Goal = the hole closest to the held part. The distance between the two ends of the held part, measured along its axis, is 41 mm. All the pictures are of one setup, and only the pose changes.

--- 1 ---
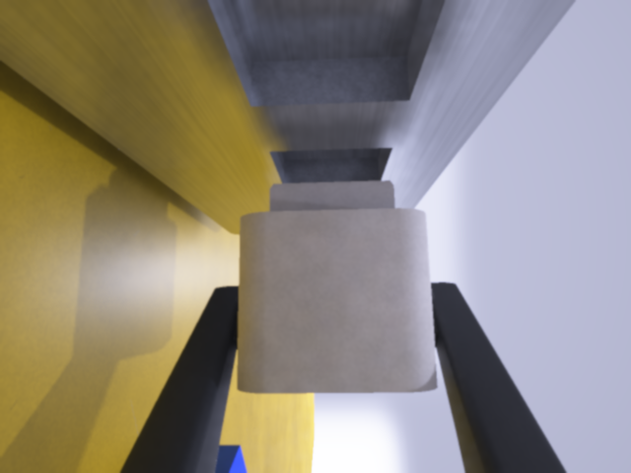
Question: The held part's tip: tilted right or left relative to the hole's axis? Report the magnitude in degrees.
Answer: 0.0°
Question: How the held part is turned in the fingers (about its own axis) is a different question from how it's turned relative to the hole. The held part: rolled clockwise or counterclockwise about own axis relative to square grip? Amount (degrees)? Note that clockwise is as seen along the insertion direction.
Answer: 0.0°
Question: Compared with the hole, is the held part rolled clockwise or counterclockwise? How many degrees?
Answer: 0.0°
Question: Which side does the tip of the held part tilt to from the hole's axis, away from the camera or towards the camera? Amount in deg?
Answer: 0.0°
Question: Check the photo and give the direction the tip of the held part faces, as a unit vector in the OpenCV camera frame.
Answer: [-0.02, -0.98, 0.18]
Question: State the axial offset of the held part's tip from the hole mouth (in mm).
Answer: 7.0

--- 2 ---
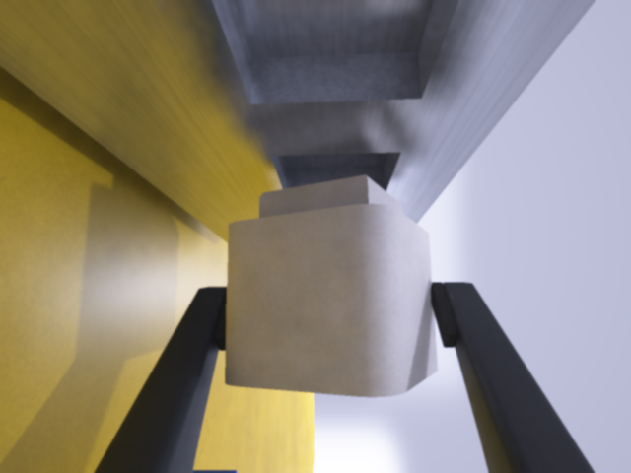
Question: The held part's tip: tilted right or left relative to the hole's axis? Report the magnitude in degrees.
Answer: 0.2° left
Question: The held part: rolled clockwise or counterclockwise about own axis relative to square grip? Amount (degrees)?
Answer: 24.5° counterclockwise
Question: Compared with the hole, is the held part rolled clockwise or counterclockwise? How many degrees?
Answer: 24.5° counterclockwise
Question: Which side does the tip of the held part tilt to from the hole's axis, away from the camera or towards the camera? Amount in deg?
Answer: 2.1° towards
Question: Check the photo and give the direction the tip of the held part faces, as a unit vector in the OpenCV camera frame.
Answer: [-0.02, -0.98, 0.18]
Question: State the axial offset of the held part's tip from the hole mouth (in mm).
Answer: 3.6

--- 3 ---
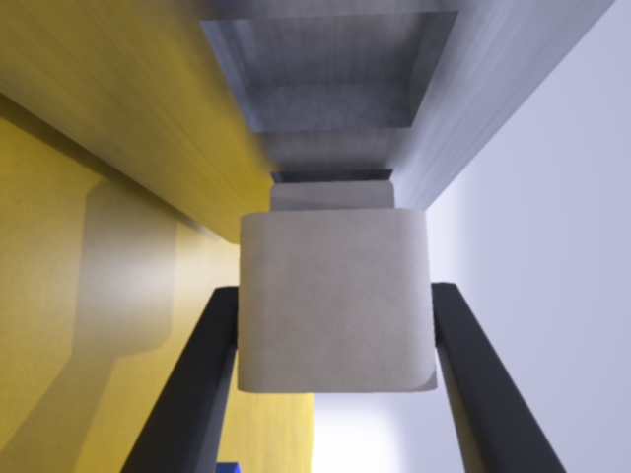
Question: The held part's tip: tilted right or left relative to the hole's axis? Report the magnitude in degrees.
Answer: 0.4° left
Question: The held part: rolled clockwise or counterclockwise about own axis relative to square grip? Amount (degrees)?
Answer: 0.0°
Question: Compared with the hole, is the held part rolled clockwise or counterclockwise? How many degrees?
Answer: 0.0°
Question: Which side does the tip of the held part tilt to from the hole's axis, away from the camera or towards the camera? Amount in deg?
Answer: 0.1° towards
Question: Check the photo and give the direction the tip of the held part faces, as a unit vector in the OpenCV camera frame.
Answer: [-0.02, -0.98, 0.18]
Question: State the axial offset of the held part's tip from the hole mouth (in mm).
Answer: 2.3
